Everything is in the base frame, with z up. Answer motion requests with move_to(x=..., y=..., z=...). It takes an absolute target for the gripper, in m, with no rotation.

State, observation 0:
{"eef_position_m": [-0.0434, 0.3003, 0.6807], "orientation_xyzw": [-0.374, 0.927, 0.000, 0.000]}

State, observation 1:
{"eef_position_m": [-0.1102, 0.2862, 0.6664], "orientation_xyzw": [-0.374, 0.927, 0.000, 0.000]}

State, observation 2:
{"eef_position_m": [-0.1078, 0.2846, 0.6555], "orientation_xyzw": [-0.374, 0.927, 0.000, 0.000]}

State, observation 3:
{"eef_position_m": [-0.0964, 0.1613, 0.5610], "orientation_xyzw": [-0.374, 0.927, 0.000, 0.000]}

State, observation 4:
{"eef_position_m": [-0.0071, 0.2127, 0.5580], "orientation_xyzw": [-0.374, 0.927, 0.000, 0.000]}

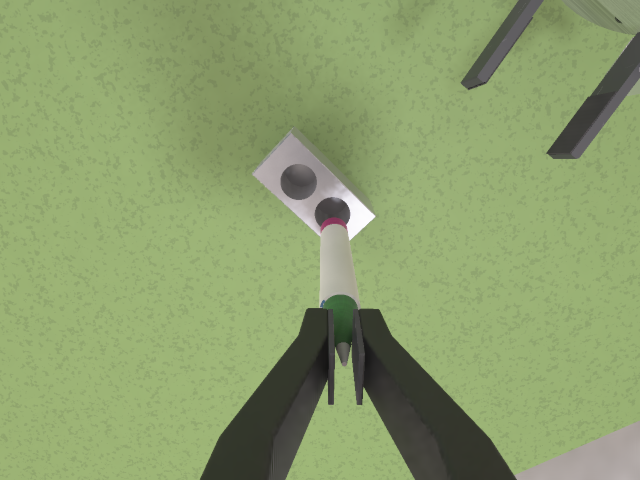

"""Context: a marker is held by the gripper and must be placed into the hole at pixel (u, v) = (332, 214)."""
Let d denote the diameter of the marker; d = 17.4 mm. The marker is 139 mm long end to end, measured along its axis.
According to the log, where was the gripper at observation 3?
[-0.0964, 0.1613, 0.5610]
